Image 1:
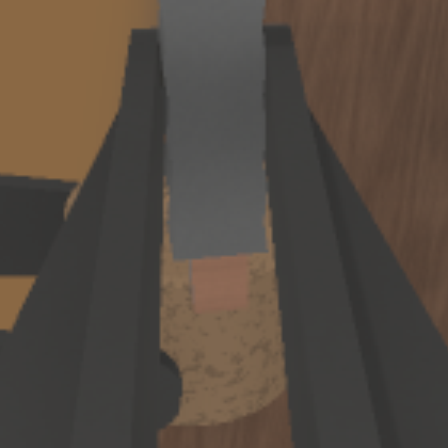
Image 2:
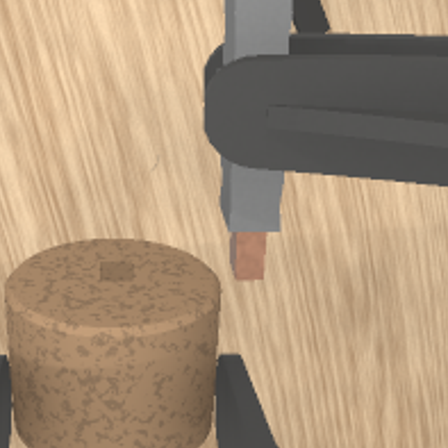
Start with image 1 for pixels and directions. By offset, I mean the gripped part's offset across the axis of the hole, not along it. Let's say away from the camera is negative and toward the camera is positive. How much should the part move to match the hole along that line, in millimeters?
-19.1 mm
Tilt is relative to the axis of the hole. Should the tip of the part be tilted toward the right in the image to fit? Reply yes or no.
no
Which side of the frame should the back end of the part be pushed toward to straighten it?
Right
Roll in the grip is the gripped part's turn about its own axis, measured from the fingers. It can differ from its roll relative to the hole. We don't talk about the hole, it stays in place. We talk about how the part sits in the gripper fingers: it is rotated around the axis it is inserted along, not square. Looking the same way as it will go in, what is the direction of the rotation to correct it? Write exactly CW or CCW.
CW
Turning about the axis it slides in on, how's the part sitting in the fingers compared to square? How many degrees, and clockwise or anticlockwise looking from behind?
6.2 degrees anticlockwise
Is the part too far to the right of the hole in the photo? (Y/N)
Y
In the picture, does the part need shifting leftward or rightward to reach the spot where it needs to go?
It needs shifting leftward.
